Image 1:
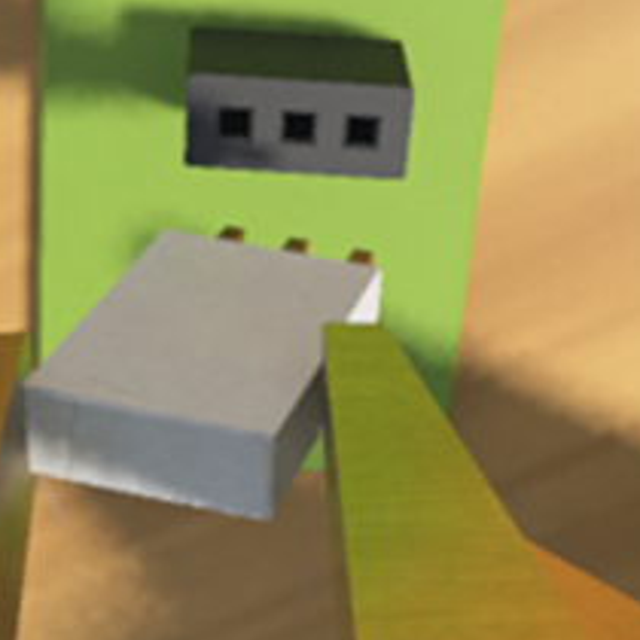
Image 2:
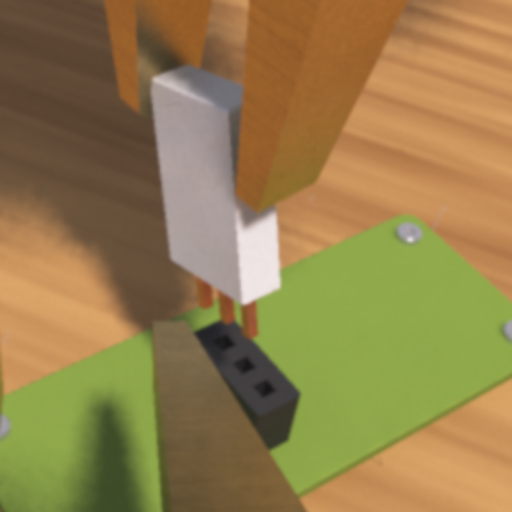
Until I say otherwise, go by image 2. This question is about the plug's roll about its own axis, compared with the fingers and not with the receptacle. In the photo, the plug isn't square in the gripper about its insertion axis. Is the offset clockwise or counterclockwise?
Clockwise

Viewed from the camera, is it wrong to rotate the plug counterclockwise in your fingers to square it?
No

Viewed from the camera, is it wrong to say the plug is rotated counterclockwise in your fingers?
Yes

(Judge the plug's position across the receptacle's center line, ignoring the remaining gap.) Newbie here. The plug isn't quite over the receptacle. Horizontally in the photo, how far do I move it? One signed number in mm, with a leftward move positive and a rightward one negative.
-3.4 mm

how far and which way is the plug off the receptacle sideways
3.4 mm left

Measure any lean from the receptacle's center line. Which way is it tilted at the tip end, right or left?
right

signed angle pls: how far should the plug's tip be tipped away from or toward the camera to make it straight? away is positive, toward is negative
+14°

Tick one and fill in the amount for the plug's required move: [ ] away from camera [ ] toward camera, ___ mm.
Away from camera, 3.2 mm
